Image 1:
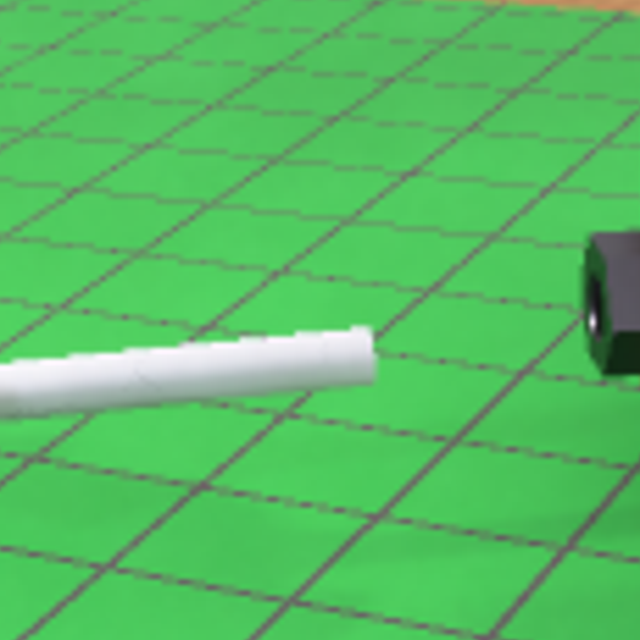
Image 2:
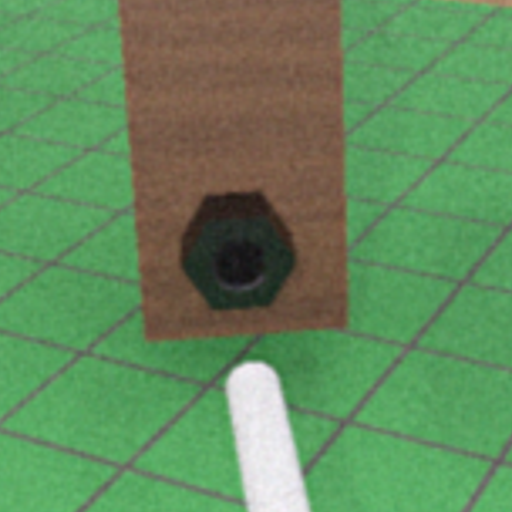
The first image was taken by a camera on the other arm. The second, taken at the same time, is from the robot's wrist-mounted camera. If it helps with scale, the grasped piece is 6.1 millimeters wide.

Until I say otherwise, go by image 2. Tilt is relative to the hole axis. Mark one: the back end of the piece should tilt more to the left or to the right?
left
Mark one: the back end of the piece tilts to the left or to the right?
right
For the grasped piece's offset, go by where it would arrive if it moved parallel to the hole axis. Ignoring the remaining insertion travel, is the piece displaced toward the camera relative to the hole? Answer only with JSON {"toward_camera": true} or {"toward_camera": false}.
{"toward_camera": false}
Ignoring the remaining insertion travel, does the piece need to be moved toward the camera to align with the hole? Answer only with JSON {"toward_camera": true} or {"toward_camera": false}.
{"toward_camera": true}
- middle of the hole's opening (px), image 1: [595, 305]
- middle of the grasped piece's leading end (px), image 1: [369, 356]
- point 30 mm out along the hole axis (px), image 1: [312, 329]
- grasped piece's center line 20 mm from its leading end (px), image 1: [181, 375]
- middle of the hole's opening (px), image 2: [239, 265]
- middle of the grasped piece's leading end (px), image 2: [252, 386]
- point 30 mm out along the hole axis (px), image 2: [254, 386]
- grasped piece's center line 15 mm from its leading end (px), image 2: [267, 458]
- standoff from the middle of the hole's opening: 24 mm
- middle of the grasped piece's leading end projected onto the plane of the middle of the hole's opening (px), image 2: [241, 289]
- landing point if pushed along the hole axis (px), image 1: [595, 337]
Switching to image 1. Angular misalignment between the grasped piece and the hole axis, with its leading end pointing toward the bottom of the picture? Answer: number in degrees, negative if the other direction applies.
-1
